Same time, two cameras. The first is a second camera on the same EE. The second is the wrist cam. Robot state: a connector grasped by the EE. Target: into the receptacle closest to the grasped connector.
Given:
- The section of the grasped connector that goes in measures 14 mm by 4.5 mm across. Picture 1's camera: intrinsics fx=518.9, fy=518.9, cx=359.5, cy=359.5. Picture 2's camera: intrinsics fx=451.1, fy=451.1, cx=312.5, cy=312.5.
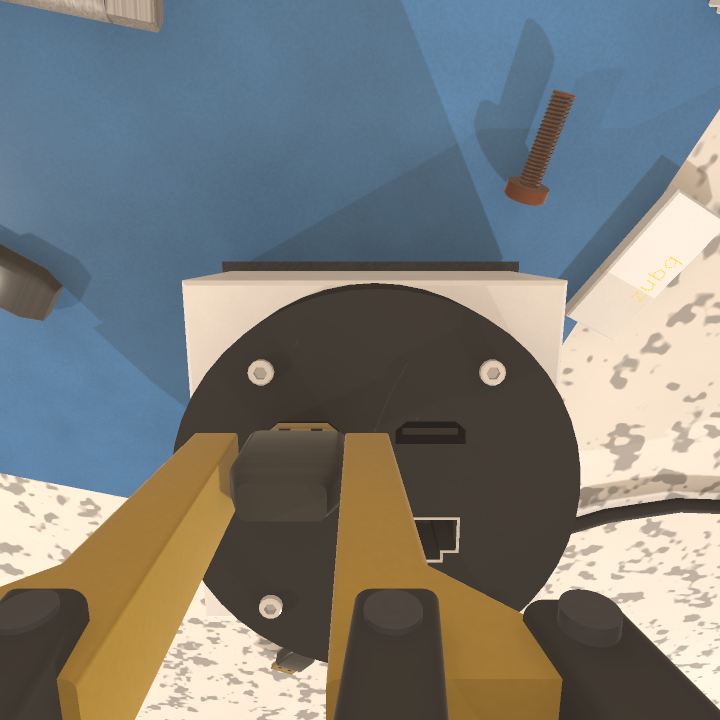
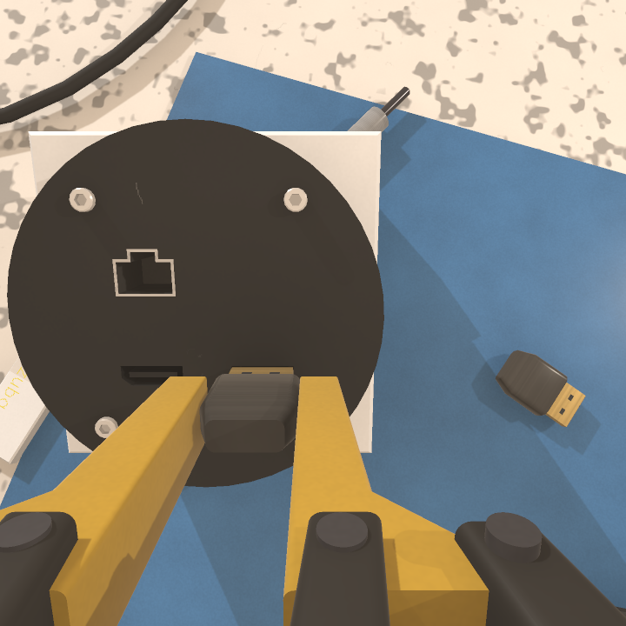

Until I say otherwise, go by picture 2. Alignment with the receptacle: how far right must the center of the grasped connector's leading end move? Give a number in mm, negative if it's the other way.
-0.1
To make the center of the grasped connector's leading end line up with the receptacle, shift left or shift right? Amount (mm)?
0.1 mm left
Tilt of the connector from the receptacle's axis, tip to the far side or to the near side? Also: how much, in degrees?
0°
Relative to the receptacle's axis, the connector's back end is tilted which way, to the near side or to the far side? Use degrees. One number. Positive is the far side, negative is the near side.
0
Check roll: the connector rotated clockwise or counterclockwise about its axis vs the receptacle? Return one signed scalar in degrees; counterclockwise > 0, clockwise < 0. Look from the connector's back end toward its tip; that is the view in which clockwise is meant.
0
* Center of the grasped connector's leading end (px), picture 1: (303, 433)
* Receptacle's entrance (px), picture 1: (303, 432)
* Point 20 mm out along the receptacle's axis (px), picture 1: (290, 475)
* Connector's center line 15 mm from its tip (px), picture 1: (293, 463)
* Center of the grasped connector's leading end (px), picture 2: (263, 376)
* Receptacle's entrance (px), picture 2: (262, 375)
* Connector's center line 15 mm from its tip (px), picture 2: (255, 402)
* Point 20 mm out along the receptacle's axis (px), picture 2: (251, 413)
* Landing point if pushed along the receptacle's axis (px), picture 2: (263, 375)
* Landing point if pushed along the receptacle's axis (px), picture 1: (303, 432)
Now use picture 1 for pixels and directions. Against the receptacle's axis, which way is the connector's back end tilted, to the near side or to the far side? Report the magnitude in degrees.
0°
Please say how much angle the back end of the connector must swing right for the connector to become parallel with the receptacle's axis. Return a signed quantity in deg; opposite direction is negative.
0
